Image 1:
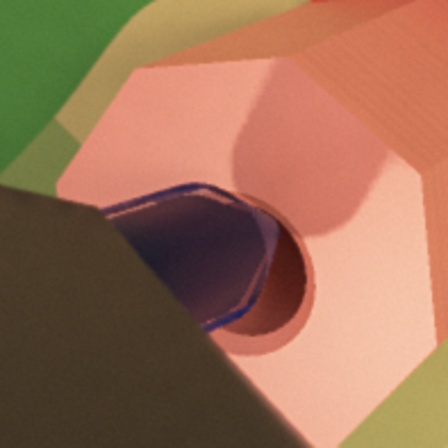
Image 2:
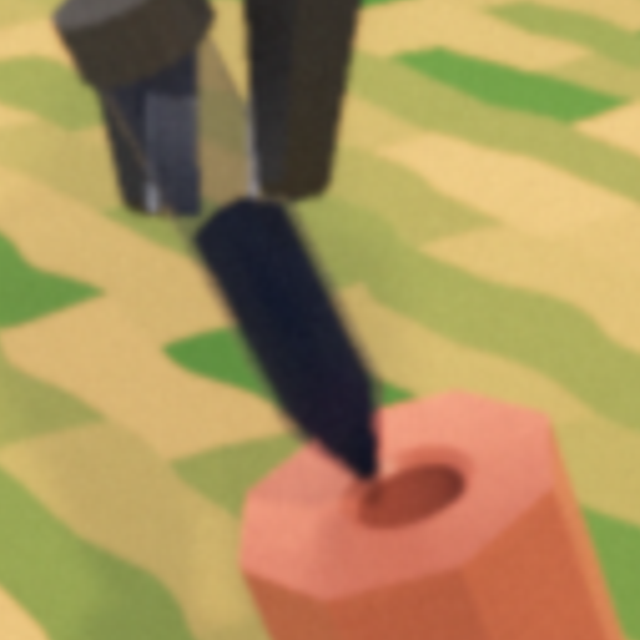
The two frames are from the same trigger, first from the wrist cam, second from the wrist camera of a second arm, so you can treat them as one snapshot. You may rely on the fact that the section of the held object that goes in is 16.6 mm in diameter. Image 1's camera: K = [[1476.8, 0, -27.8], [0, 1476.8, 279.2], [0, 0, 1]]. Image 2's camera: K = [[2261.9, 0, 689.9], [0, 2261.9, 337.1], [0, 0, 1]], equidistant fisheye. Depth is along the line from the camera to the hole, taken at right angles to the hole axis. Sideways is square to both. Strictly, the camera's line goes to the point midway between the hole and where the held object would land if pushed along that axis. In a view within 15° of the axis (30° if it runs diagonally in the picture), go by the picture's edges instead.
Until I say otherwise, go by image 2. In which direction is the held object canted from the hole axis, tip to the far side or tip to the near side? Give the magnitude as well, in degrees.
Far side, 1°
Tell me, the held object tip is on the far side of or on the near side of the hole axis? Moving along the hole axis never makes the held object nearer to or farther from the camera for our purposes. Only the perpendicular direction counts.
Far side
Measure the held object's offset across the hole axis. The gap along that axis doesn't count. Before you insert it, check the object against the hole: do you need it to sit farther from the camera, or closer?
Closer
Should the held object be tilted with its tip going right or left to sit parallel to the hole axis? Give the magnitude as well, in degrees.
Left, 6°
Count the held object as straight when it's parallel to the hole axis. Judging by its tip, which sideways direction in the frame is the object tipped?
Right
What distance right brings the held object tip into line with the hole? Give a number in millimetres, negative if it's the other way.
4.5
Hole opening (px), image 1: (234, 274)
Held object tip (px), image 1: (263, 231)
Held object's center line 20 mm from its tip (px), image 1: (176, 264)
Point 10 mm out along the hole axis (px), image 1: (196, 300)
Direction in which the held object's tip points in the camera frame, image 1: [0.62, -0.21, 0.75]
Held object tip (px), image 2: (371, 476)
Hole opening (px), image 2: (407, 486)
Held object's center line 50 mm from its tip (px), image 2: (230, 207)
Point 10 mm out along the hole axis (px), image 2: (386, 432)
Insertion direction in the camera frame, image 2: [0.24, 0.83, 0.50]
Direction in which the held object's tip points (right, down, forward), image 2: [0.33, 0.78, 0.53]
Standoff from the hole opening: 0.4 mm
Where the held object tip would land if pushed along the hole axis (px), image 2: (371, 478)
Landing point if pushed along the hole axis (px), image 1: (265, 230)
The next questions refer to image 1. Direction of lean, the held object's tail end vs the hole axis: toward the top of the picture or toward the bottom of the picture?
Up
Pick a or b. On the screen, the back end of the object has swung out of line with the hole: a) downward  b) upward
b
